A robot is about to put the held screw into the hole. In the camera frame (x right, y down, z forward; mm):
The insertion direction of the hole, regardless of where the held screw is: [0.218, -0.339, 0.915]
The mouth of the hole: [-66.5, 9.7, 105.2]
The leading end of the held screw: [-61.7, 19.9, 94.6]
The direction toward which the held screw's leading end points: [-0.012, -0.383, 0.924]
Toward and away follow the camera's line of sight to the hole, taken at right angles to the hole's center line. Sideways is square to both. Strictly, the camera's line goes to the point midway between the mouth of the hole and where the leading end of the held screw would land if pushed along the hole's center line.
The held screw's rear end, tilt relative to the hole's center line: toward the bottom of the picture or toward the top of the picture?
Down
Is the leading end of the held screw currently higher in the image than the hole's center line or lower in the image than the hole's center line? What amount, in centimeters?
Lower, 0.9 cm
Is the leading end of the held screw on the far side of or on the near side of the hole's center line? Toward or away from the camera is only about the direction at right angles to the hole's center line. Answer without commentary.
Near side
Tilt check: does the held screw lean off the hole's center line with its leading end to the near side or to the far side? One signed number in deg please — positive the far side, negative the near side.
+10
